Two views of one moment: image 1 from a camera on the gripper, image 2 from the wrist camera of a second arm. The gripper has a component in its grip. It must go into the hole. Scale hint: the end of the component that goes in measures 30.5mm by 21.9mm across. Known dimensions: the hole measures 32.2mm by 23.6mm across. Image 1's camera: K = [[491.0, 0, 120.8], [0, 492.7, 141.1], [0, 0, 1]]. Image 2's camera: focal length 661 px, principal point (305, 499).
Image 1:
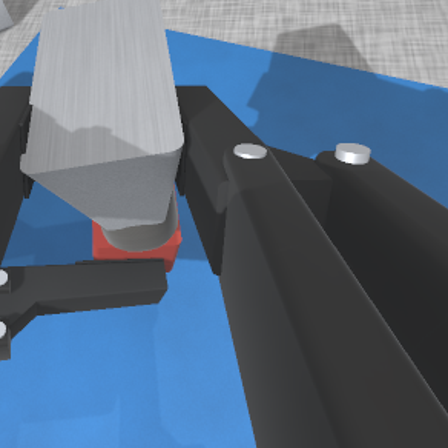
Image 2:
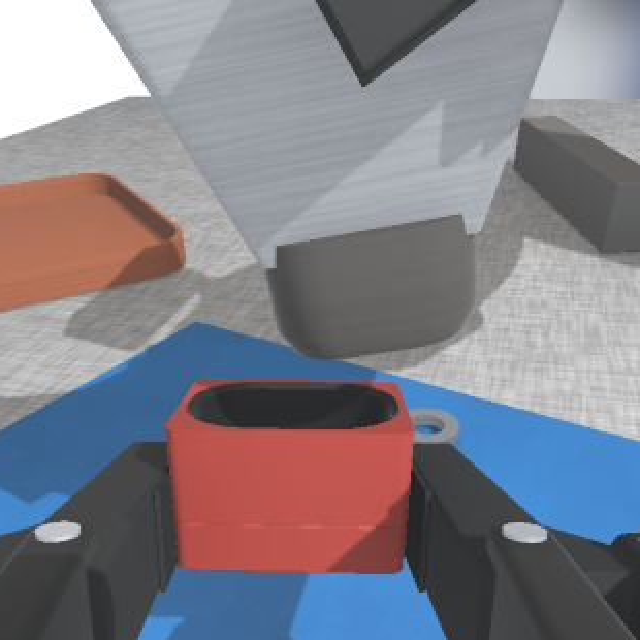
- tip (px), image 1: (140, 212)
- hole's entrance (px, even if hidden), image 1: (133, 194)
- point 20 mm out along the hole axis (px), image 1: (137, 162)
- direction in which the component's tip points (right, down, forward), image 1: [0.19, 0.69, 0.70]
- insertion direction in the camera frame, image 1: [-0.03, 0.58, 0.81]
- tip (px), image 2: (376, 326)
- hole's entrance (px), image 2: (293, 403)
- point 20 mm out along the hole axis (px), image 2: (292, 274)
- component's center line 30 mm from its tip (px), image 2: (351, 107)
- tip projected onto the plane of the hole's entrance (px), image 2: (372, 403)
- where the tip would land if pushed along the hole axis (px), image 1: (138, 230)

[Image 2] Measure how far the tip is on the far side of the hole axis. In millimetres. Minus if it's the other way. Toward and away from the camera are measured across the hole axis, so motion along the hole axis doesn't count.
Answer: 0.8

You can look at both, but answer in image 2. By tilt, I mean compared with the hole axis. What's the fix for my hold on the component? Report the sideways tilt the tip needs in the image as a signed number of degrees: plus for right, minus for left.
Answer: -10°

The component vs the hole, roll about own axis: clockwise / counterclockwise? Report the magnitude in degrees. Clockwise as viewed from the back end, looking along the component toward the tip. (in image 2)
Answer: 0°

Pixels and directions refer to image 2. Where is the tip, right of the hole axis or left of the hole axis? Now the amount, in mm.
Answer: right, 13.0 mm

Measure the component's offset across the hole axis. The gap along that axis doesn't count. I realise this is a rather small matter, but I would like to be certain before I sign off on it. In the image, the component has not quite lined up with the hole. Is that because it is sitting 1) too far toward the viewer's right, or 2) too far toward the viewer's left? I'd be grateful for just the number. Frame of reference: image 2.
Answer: 1

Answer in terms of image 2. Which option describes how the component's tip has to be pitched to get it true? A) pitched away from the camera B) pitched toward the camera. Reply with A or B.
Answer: B

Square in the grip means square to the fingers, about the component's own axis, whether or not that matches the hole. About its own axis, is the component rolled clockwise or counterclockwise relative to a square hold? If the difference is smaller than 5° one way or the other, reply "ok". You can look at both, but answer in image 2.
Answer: ok

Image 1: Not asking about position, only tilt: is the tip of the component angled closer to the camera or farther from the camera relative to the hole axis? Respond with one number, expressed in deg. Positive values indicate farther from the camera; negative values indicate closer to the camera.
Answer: -8

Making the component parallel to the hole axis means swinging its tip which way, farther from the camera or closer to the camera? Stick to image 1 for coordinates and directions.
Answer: farther
